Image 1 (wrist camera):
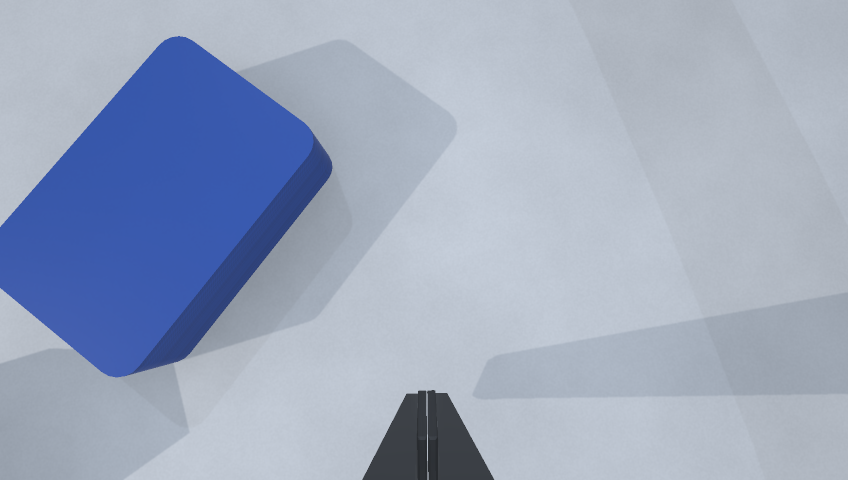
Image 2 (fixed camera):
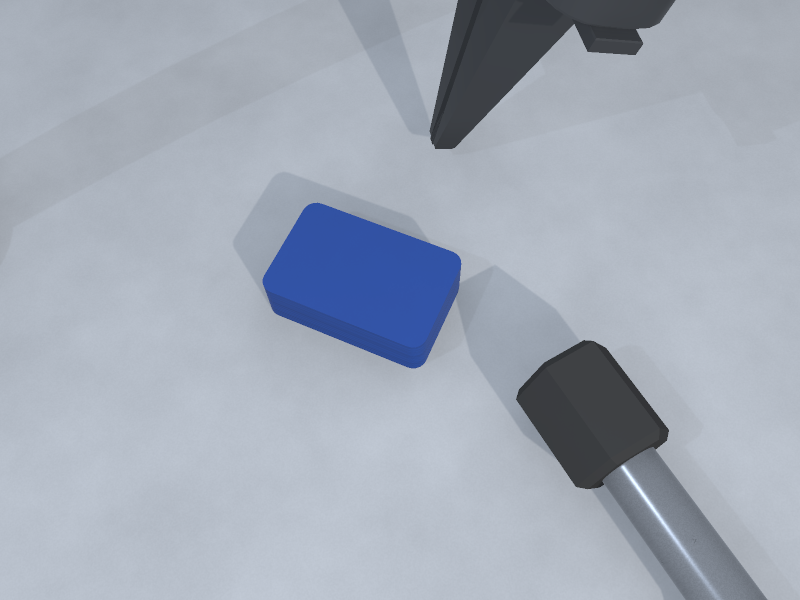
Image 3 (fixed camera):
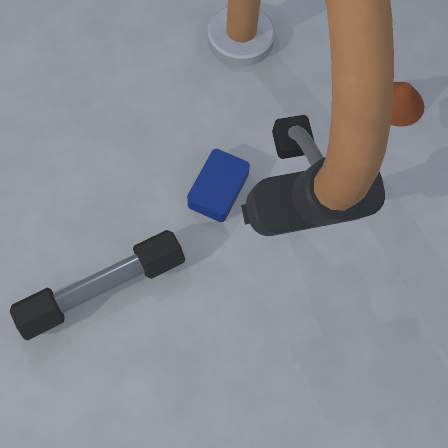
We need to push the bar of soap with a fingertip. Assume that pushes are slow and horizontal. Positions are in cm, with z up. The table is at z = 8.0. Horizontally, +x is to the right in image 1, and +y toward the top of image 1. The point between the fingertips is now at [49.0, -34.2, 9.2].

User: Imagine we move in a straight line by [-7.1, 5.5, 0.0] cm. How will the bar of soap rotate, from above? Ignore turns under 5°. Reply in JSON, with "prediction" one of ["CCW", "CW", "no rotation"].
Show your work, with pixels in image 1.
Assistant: The push goes from [427, 408] to [172, 203].
In image 1, it goes mostly left.
The center of mass is at [175, 207].
The push's line passes through the center of mass.
Pushing left, through the center of mass, slides it with almost no turn.
Answer: {"prediction": "no rotation"}
